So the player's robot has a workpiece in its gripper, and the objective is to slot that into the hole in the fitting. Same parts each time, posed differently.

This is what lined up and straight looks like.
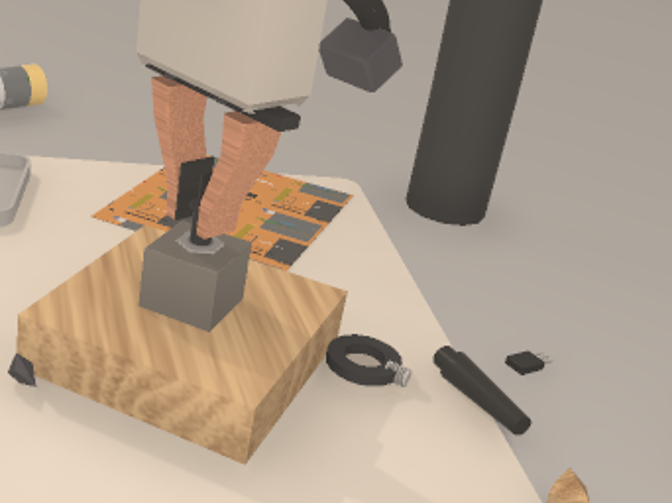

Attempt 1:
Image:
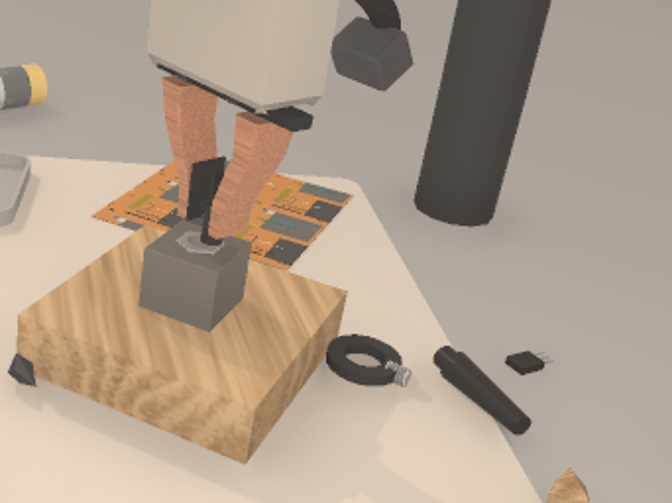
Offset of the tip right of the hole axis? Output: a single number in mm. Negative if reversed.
4.8
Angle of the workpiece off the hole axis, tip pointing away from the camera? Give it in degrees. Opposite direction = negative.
1
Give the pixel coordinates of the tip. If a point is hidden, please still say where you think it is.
(211, 240)
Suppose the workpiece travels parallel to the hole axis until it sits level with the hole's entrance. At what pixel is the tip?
(210, 242)
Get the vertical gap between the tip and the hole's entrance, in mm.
0.9

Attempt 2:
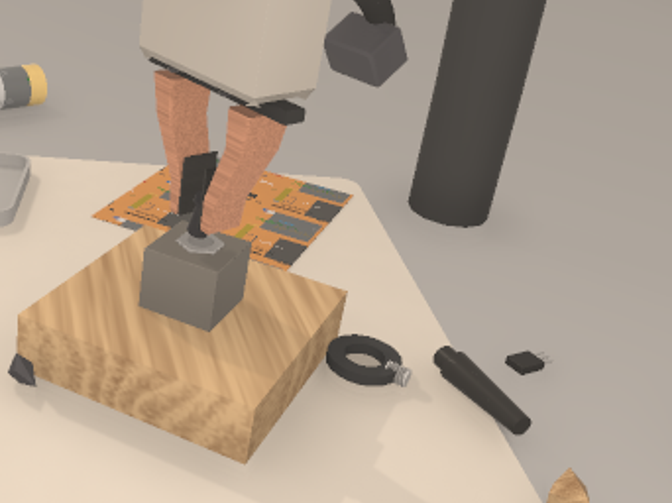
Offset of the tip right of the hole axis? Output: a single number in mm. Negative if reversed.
-2.0
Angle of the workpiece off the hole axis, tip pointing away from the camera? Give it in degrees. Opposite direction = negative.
14
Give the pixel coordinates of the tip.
(197, 230)
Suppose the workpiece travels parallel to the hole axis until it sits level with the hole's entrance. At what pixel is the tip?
(196, 239)
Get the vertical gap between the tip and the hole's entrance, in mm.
4.4

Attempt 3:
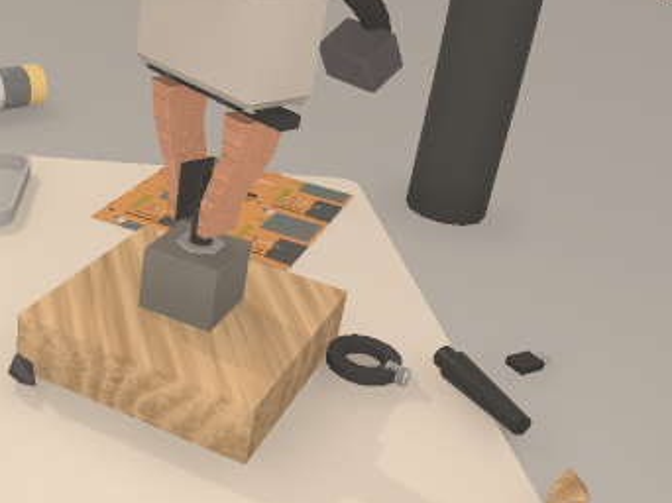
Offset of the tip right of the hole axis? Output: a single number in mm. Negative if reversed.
0.1
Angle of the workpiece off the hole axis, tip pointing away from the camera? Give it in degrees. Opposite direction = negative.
0
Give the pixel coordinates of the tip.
(200, 240)
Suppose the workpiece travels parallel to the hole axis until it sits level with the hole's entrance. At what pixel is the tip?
(200, 241)
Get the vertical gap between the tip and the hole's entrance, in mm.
0.2

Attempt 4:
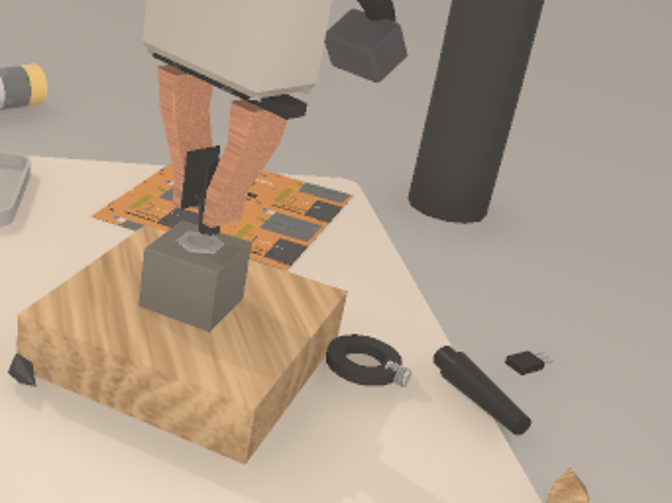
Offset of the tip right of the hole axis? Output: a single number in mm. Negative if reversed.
3.3
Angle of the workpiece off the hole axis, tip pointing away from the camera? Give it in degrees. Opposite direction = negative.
-2
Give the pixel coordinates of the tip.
(209, 230)
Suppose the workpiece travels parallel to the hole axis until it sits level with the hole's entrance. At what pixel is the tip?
(208, 239)
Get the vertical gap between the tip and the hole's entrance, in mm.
4.4

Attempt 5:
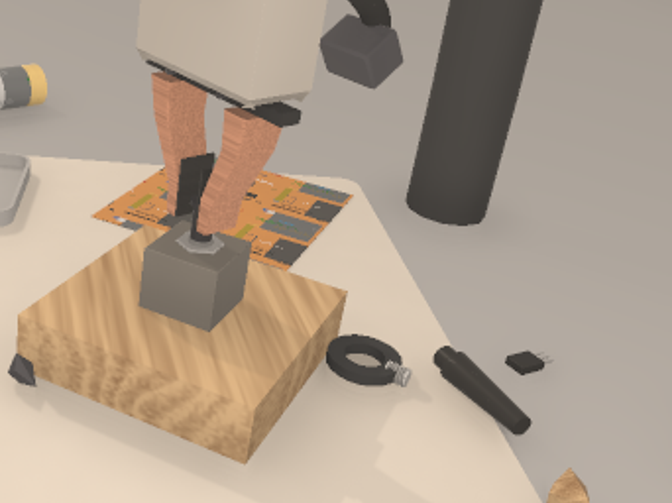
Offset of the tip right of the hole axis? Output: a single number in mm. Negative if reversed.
-0.1
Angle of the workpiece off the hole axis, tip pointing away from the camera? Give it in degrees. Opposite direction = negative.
0
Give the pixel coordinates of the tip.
(200, 237)
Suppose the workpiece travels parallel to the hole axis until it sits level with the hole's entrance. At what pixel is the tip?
(200, 241)
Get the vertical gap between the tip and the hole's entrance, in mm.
2.2

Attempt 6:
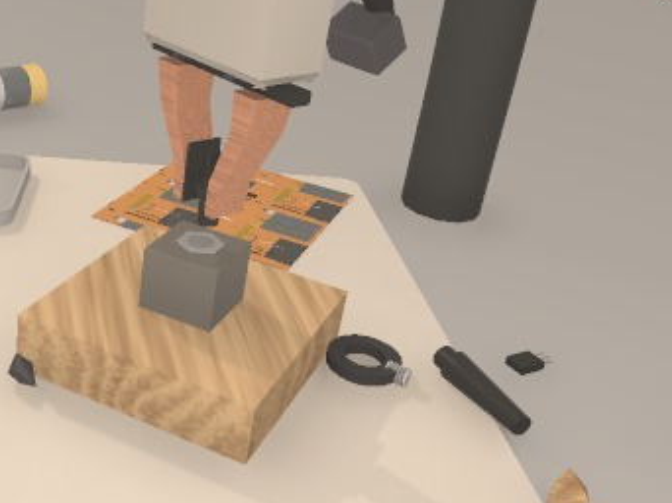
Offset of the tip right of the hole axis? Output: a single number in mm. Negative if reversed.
2.0
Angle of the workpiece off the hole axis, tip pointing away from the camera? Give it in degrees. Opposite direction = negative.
1
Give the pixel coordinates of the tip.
(207, 222)
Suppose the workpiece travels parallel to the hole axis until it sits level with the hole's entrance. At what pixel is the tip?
(205, 239)
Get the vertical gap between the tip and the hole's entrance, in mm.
9.2

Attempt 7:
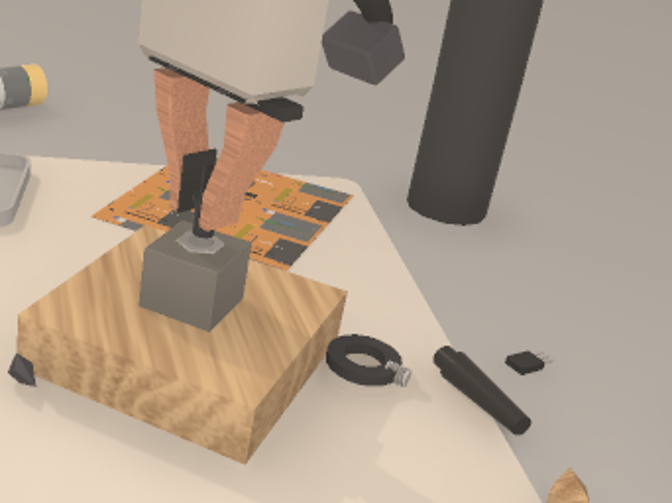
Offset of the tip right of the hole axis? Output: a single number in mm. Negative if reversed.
0.7
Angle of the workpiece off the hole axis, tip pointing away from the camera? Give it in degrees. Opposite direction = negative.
0
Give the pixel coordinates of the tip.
(203, 233)
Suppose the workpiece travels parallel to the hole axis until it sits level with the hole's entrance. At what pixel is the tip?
(202, 240)
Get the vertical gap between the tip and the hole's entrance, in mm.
3.8
